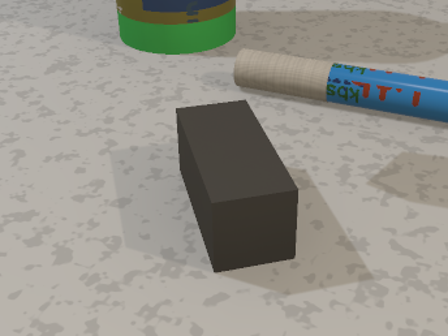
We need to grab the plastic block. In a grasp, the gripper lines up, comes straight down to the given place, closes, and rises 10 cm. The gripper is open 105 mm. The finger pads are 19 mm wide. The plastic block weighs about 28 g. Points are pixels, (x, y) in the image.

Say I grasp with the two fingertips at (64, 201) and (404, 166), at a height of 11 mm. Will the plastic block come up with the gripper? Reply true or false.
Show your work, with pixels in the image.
Way in: clear.
The fingers overlap it by 13 mm from their tips.
Width at the pads: 24 mm
Once gripped, the pads press on it head-on.
Weight: about 28 g
Center of mass: (231, 178), 2 mm horizontally from the middle of where it's gripped
The pads can hold that.
Answer: true
